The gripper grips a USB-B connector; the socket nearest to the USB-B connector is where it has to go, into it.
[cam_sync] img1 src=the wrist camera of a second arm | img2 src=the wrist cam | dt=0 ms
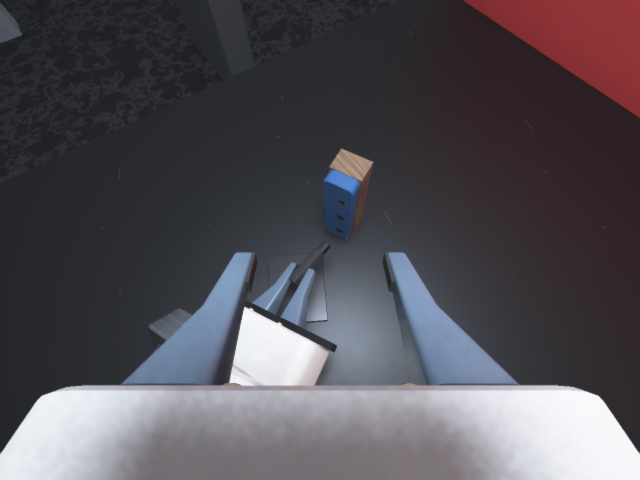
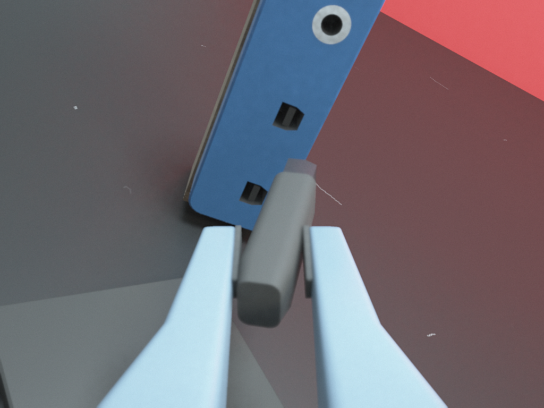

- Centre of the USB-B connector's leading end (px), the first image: (327, 244)
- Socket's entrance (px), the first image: (340, 217)
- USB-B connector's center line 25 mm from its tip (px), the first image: (311, 262)
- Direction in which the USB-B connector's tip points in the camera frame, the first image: [0.64, -0.71, 0.30]
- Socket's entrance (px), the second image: (289, 118)
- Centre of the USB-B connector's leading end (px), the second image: (302, 173)
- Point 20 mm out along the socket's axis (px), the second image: (288, 149)
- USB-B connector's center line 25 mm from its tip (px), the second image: (285, 224)
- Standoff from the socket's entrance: 34 mm
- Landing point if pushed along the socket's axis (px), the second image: (300, 115)
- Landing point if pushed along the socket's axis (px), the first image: (343, 218)
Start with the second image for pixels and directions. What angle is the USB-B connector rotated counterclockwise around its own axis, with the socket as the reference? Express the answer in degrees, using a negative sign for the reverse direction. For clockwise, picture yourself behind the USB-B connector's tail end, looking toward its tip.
22
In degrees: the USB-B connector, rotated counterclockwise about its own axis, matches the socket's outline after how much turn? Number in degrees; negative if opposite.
-22
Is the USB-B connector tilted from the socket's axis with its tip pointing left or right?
Right
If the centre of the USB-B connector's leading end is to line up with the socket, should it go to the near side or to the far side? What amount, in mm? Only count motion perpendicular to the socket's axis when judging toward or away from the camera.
1 mm to the far side
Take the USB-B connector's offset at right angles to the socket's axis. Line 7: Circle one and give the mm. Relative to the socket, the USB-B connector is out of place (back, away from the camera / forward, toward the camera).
Forward, toward the camera, 1 mm
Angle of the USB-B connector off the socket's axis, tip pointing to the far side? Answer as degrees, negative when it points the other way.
4
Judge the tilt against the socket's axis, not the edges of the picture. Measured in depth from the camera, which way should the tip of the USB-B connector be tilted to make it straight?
Toward the camera
